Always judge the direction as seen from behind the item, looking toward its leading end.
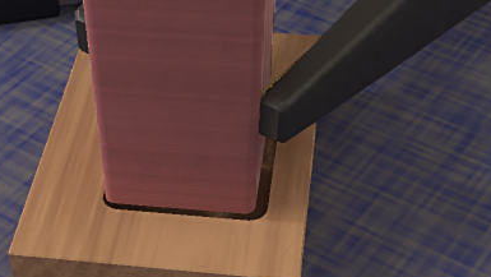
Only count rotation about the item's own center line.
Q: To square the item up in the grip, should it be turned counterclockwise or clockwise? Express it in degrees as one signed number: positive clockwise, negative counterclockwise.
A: 29.5
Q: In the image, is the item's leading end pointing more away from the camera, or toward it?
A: Away
